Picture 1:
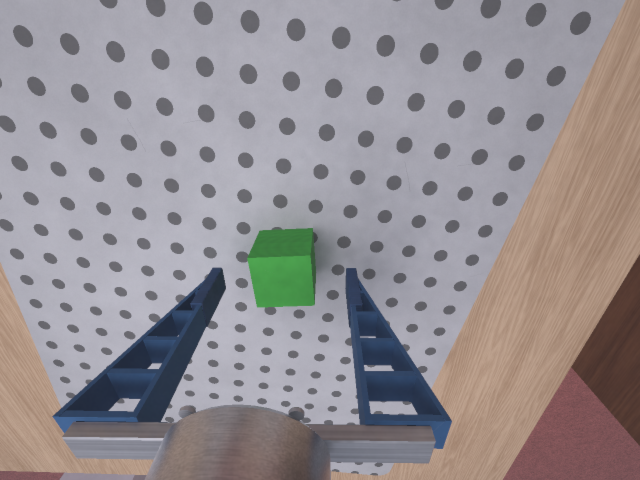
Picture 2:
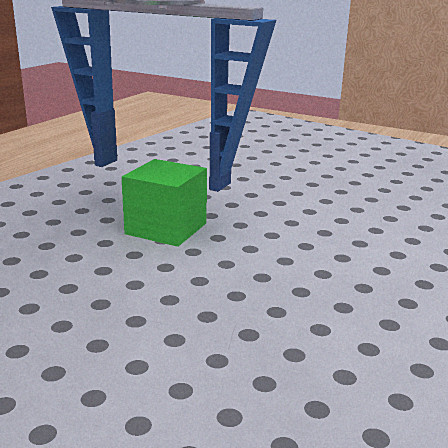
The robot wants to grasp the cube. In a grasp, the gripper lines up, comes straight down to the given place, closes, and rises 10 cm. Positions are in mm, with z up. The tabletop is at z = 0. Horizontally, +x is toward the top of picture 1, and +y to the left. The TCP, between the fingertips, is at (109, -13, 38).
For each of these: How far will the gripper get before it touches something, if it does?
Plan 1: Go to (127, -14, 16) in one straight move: All the way
